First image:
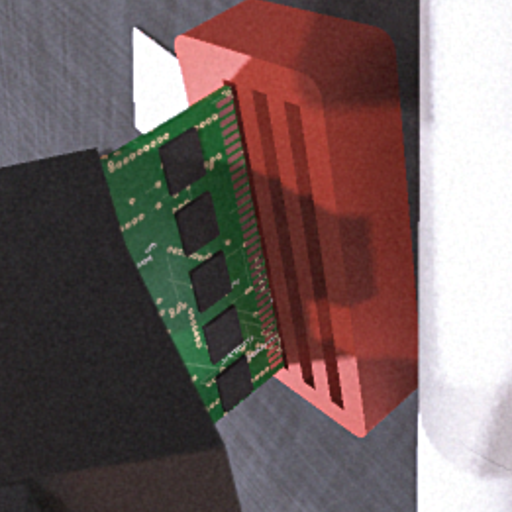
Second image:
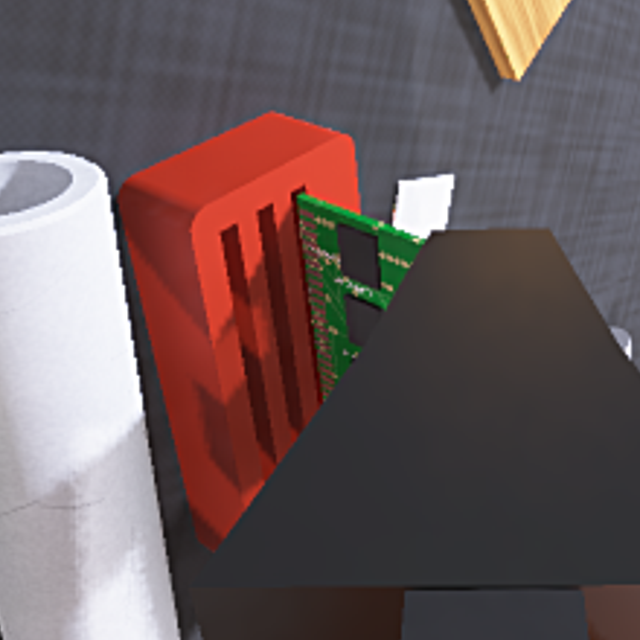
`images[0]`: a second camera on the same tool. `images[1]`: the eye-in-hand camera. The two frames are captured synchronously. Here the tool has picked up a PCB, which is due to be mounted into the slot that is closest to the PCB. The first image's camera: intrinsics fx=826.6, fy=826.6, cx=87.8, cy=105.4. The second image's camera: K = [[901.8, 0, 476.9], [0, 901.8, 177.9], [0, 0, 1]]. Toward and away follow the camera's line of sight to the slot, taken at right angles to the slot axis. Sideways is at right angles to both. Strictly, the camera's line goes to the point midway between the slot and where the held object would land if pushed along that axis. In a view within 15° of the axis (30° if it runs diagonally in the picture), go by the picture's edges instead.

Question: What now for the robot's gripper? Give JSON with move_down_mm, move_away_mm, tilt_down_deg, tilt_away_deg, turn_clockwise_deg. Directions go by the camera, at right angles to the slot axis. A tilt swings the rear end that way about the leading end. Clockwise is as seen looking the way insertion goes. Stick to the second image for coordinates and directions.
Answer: {"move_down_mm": -0.2, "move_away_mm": -0.1, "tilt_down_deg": 0, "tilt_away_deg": 0, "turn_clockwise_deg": 0}
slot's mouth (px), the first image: (258, 238)
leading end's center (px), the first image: (257, 238)
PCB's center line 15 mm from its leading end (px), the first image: (202, 278)
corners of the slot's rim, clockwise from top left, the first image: (222, 78), (235, 83), (289, 371), (277, 363)
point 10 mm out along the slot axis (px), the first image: (222, 264)
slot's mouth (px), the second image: (319, 357)
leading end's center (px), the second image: (320, 358)
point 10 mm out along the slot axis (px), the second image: (359, 377)
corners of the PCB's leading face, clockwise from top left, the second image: (296, 204), (303, 200), (339, 486), (334, 491)
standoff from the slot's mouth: 0 mm
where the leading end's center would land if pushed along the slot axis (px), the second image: (319, 358)
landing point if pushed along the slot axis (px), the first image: (258, 237)
